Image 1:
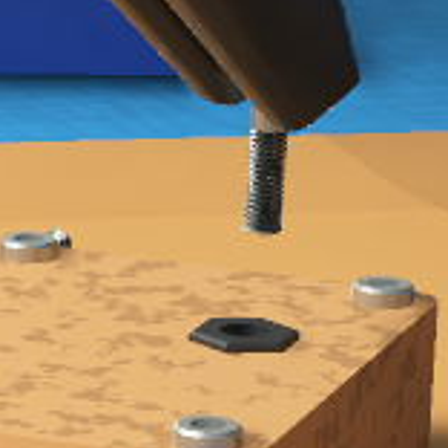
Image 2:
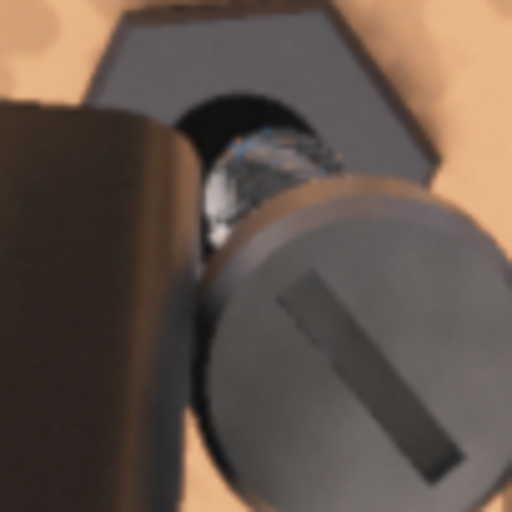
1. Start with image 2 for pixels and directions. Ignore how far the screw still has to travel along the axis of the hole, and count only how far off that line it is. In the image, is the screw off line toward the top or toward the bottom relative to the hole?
Toward the top

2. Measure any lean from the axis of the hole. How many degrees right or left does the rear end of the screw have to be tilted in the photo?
3° left.

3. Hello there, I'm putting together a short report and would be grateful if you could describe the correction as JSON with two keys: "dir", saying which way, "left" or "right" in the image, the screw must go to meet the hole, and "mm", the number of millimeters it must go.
{"dir": "left", "mm": 1}
